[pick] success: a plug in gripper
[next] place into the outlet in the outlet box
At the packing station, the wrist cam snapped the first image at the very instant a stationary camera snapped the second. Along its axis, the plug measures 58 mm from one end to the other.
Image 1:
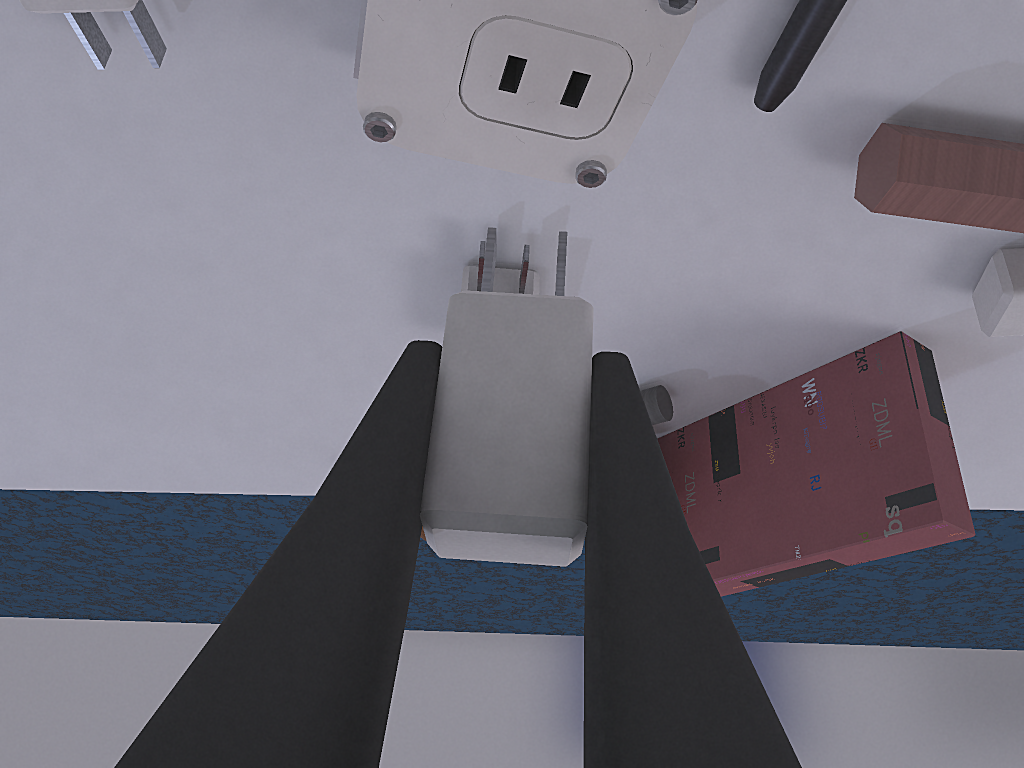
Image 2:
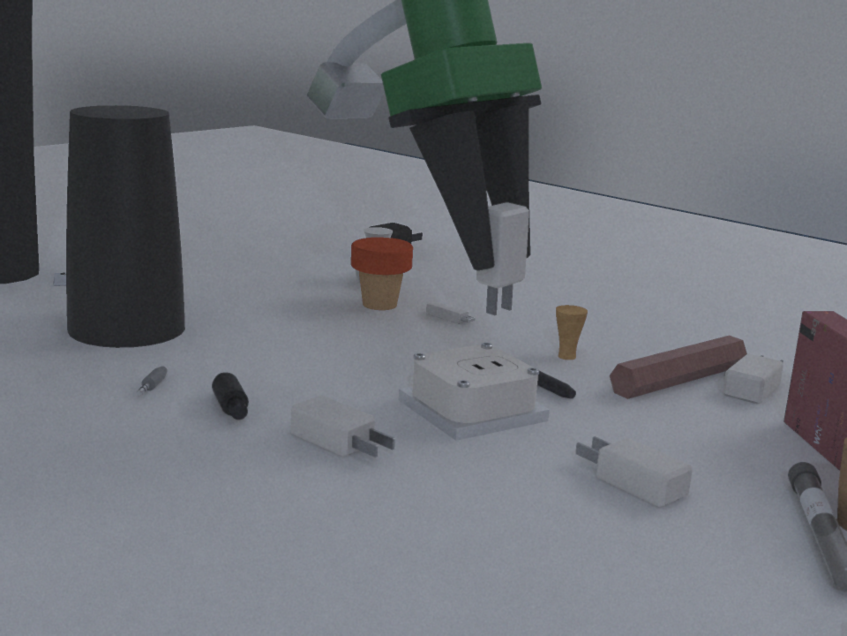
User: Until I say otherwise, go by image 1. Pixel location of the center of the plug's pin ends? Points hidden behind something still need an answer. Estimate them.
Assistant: (527, 239)

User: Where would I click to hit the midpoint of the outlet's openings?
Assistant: (544, 82)

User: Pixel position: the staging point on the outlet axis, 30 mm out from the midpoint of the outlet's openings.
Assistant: (539, 199)

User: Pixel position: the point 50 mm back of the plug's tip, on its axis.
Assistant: (506, 495)

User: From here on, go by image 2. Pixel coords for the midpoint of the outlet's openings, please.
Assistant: (487, 365)

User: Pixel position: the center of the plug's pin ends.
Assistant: (498, 311)

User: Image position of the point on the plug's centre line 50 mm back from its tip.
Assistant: (503, 222)

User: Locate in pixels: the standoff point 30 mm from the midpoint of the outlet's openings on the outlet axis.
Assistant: (491, 314)

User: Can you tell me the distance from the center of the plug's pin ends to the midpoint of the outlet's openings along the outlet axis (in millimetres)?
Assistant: 33.6 mm

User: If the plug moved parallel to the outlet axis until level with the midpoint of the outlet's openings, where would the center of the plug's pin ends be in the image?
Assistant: (494, 369)

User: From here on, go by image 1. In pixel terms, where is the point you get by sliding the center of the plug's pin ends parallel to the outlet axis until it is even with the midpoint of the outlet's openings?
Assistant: (533, 108)

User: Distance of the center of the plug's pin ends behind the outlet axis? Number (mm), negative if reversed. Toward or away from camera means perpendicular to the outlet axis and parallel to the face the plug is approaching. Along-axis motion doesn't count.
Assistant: +6.6

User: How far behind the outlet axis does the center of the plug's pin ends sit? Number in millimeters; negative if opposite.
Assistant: +6.6

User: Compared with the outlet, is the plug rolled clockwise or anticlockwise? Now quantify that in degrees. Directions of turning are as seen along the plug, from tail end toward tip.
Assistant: Anticlockwise, 15°

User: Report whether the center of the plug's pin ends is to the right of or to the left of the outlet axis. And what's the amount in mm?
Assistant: Left, 1.9 mm

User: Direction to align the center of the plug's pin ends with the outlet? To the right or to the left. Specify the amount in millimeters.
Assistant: Right, 1.9 mm

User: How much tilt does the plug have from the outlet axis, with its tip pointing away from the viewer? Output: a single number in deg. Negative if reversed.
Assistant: 0

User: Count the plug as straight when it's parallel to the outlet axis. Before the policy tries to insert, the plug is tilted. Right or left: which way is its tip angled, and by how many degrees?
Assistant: Right, 2 degrees

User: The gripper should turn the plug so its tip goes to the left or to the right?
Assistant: So the tip goes to the left.

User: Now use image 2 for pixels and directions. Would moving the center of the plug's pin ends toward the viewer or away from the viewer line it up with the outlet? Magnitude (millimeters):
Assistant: Away, 5.6 mm
